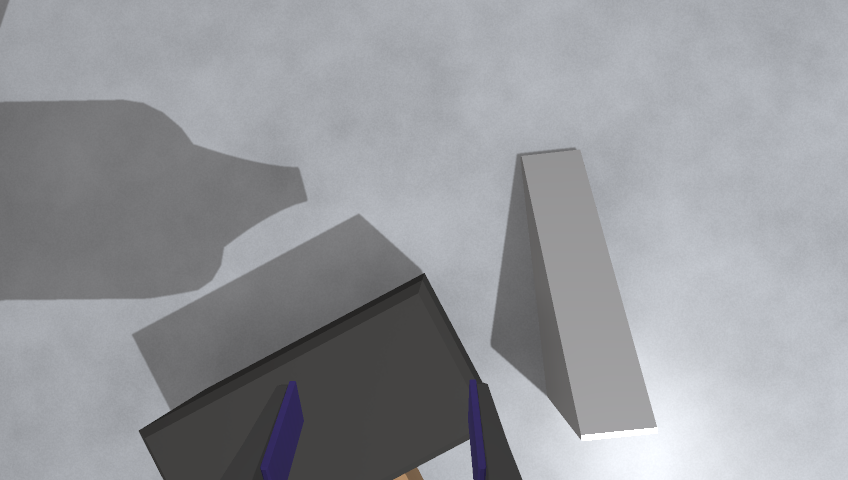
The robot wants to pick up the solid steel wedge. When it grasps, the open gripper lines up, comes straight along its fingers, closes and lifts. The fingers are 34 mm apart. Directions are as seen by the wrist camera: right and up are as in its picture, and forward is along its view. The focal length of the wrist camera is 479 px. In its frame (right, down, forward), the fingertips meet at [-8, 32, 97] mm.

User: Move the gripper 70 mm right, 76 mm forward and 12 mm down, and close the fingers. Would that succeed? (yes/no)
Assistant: yes
